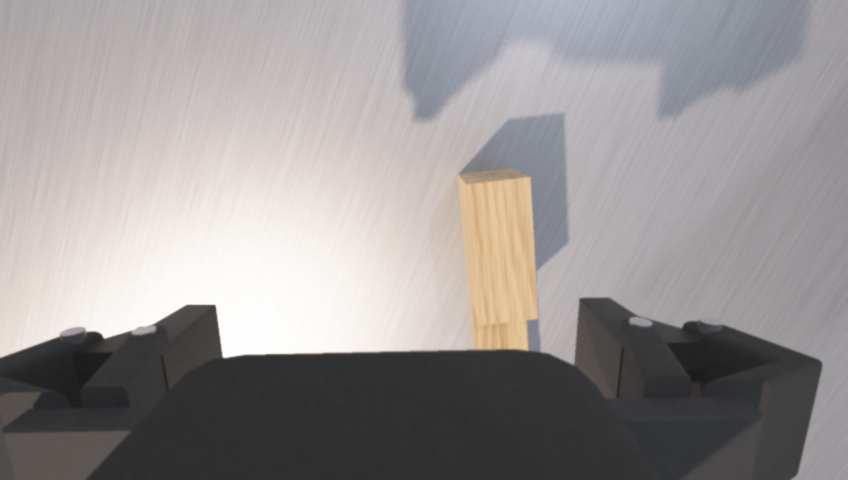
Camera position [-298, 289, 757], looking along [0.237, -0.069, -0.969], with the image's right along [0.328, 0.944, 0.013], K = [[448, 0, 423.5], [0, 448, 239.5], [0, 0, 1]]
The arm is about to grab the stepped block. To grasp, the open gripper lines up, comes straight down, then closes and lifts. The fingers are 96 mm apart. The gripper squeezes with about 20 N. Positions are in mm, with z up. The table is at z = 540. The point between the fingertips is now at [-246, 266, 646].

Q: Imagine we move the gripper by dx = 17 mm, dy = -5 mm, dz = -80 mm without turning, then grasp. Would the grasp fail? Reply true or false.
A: true
